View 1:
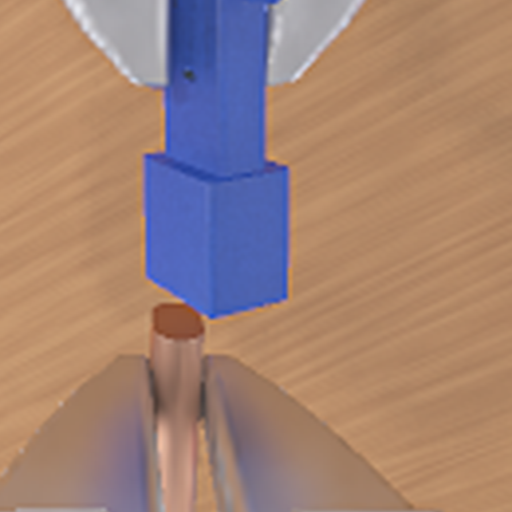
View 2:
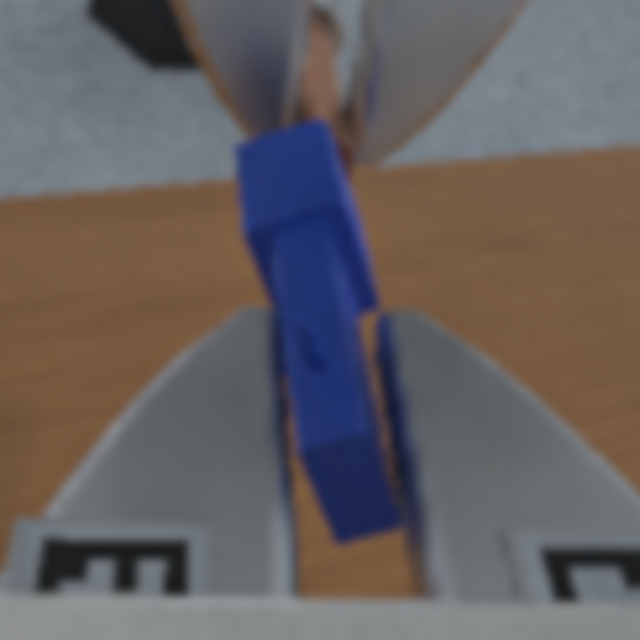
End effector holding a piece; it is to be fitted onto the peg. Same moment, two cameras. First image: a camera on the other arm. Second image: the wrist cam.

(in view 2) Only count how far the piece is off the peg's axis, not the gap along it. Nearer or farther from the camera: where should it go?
farther

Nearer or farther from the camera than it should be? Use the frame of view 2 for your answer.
nearer

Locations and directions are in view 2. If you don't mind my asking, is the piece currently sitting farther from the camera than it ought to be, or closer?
closer

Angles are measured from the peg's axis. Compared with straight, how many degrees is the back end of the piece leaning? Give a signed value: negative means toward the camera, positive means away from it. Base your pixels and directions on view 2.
+3°

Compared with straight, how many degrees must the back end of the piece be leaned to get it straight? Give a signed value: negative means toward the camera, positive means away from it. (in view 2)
-3°

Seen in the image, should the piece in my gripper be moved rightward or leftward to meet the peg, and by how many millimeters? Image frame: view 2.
Rightward, 3.6 mm

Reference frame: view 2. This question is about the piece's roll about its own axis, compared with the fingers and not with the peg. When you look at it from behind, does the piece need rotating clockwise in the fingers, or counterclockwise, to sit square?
clockwise

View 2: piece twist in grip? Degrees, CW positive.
-20°

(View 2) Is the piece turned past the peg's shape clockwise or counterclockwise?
counterclockwise

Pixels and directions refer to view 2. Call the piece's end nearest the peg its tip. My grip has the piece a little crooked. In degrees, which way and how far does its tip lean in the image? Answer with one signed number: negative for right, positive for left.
2°
